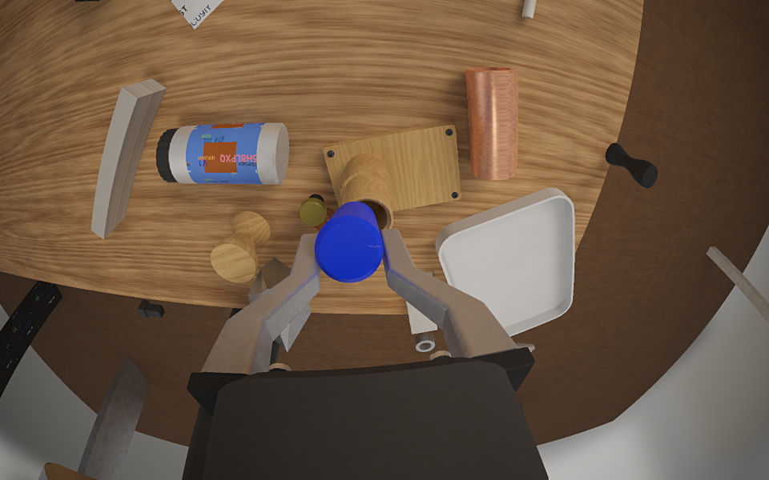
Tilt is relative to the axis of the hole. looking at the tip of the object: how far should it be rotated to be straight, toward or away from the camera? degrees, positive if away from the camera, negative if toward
-23°

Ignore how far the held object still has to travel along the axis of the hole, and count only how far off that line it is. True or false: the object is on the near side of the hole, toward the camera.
True

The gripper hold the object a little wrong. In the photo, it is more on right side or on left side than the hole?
Left side

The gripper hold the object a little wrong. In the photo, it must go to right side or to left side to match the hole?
Right side
